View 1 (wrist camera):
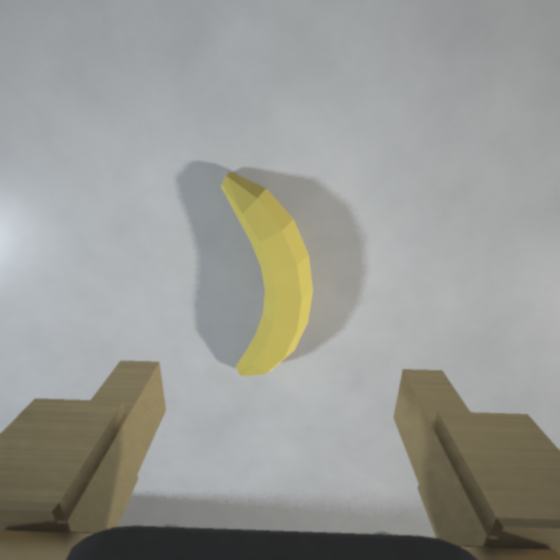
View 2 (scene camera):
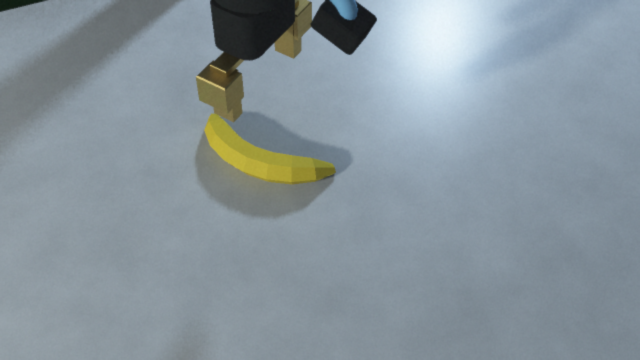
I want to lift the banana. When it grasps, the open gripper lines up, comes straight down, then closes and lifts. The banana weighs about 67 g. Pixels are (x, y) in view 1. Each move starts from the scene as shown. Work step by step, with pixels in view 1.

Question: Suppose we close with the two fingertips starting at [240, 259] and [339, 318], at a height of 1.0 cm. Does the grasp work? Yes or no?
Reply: Way in: clear.
The fingers overlap it by 1.7 cm from their tips.
Width at the pads: 4.1 cm
Once gripped, the pads press on it head-on.
Weight: about 67 g
Center of mass: [275, 289], 0.7 cm horizontally from the middle of where it's gripped
The pads can hold that.
Answer: Yes

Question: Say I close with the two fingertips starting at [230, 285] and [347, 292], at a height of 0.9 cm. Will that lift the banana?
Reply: Way in: clear.
The fingers overlap it by 1.8 cm from their tips.
Width at the pads: 3.1 cm
Once gripped, the pads press on it about 5° from head-on.
Weight: about 67 g
Center of mass: [275, 289], 0.8 cm horizontally from the middle of where it's gripped
The pads can hold that.
Answer: Yes.

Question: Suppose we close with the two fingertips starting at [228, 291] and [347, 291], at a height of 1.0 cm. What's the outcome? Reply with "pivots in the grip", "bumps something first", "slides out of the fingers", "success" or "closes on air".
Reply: Way in: clear.
The fingers overlap it by 1.7 cm from their tips.
Width at the pads: 3.1 cm
Once gripped, the pads press on it head-on.
Weight: about 67 g
Center of mass: [275, 289], 0.9 cm horizontally from the middle of where it's gripped
The pads can hold that.
Answer: success

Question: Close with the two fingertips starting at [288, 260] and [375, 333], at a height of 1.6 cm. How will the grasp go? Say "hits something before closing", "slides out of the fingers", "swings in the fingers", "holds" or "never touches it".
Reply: Way in: a finger hits the banana at [277, 277].
Answer: hits something before closing

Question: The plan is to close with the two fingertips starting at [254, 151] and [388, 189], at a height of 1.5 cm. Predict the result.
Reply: Way in: clear.
Between the pads: nothing. They close 1.0 cm to the side of it.
Answer: The fingers miss it, and close on air.

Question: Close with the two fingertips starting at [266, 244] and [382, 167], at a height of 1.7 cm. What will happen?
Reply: Way in: a finger hits the banana at [269, 266].
Answer: A finger hits the banana on the way in.

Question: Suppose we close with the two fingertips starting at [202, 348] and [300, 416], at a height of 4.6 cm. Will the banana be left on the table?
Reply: Way in: clear.
Between the pads: nothing. They close 2.1 cm short of it.
Answer: Yes.
